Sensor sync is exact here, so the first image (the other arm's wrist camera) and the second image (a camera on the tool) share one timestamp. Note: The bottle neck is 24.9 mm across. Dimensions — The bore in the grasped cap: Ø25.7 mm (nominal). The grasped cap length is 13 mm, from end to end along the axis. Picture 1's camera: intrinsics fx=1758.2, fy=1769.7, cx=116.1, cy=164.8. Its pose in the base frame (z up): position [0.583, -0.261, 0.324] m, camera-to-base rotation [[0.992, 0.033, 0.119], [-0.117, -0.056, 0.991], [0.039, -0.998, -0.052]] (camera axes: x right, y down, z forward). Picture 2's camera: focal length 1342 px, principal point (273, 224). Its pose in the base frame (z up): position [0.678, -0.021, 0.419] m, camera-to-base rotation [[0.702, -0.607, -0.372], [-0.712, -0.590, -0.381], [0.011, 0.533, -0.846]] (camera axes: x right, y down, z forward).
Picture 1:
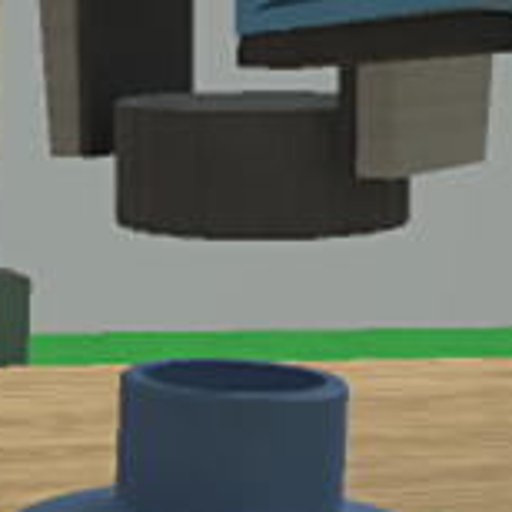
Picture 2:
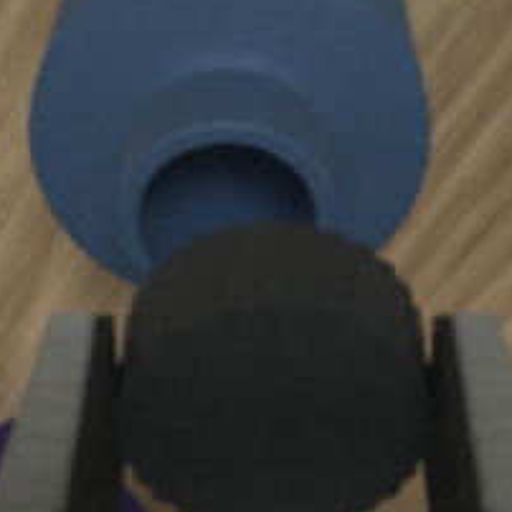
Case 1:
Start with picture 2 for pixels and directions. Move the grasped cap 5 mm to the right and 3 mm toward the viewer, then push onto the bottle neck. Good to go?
No. That move goes the wrong way. Swing the grasped cap's rear end 4° toward the viewer, pivoting on its leading end. Shift the grasped cap 5 mm to the left and 3 mm toward the viewer. Then push it straight on.
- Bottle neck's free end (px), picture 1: (233, 376)
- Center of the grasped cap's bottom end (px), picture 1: (261, 220)
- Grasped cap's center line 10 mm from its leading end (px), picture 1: (261, 124)
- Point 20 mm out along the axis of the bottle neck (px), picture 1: (241, 191)
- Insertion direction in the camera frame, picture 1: [-0.04, 1.00, 0.05]
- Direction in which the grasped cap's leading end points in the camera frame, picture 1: [0.02, 0.99, 0.10]
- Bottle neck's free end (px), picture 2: (227, 222)
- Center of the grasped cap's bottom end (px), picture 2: (273, 340)
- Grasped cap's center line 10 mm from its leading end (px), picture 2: (273, 409)
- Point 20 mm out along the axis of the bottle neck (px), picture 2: (224, 329)
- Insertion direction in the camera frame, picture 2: [-0.01, -0.53, 0.85]
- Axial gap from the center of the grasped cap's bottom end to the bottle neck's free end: 17 mm
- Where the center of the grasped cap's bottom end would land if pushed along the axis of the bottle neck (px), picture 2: (272, 247)
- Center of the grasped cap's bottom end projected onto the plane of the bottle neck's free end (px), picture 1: (254, 386)
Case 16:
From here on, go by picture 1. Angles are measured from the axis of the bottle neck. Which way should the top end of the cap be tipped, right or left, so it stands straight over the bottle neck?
It should be tipped right.
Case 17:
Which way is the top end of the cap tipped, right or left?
It's tipped left.
